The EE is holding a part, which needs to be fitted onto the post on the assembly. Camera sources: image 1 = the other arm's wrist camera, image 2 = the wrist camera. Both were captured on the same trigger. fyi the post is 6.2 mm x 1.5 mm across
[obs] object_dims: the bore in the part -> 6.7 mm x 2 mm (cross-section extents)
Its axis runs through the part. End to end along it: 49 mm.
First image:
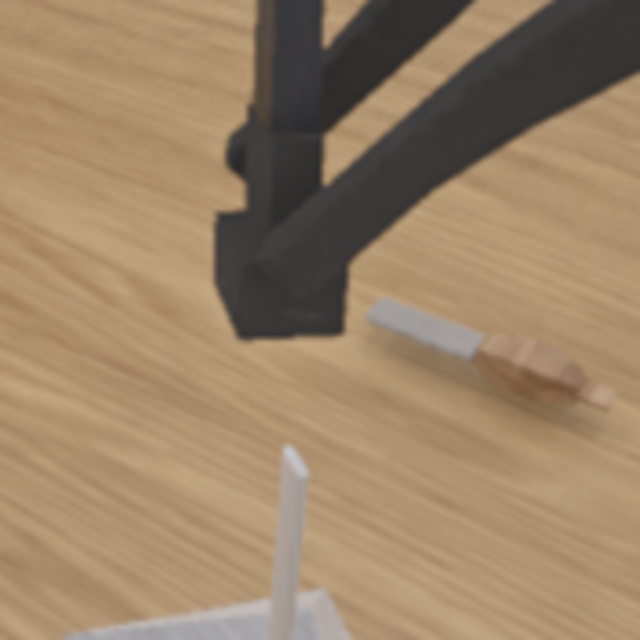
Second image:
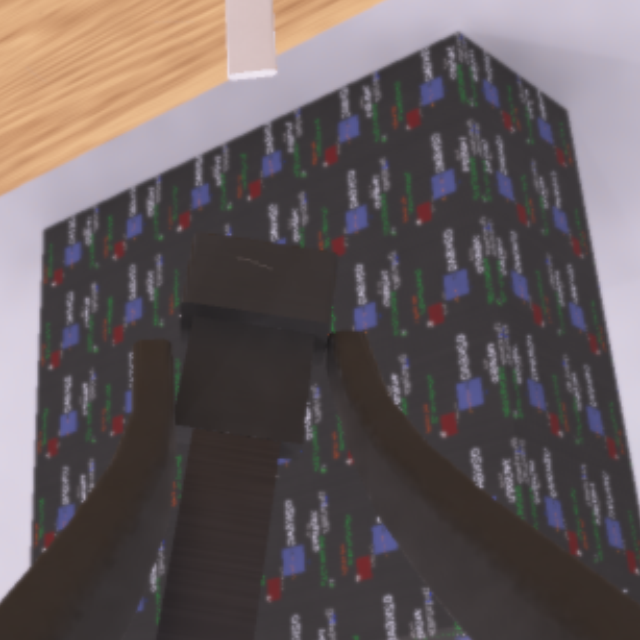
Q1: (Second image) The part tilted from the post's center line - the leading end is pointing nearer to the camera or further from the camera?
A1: further

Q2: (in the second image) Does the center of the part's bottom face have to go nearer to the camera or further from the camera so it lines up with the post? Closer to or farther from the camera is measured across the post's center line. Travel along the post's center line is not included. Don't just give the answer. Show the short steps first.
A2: The second image: leading end at (264,264), post at (252,74)
The first image: leading end at (276,309), post at (295,461)
Let g be the gap along the axis, d the offset away from the second image's camera, and s the offset to the right in the second image
s ≈ 0.3 mm
In the second image it looks 22.3 mm out along the axis: 0.84 g + 0.54 d = 22.3
In the first image it looks -3.6 mm across the axis (right is positive): -0.94 d + 0.33 s = -3.6
Solving: g = 24.0 mm, d = 3.9 mm
Final answer: nearer

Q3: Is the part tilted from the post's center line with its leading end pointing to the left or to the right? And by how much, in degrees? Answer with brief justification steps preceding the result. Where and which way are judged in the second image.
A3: Leading end at (264,264)
30 mm back along its center line: (224,515)
If it were straight, that would be at (276,521)
The difference has a component of 51.6 px to the left
At about 9.42 px/mm, that's 51.6 / 9.42 = 5.5 mm
Its back end leans asin(5.5 / 30) = 11° that way, so its leading end points to the right
Final answer: right, 11°

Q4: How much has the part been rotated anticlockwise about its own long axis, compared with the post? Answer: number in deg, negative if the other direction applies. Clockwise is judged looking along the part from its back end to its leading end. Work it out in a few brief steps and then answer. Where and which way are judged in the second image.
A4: Across its leading end, its midline runs from (193,253) to (335,275)
Matched to the post, that would run from (194,260) to (334,268)
So it's rolled about 11° clockwise
Final answer: -11
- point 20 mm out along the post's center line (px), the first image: (306,332)
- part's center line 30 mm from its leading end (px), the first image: (287,47)
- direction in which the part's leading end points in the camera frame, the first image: [-0.01, 0.84, 0.54]
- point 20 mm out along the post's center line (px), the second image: (259,219)
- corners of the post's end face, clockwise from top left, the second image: (227,74), (275,68), (277,75), (229,80)
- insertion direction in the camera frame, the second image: [-0.04, -0.86, 0.51]
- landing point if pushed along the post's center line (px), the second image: (255,91)
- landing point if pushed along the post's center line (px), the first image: (266,467)
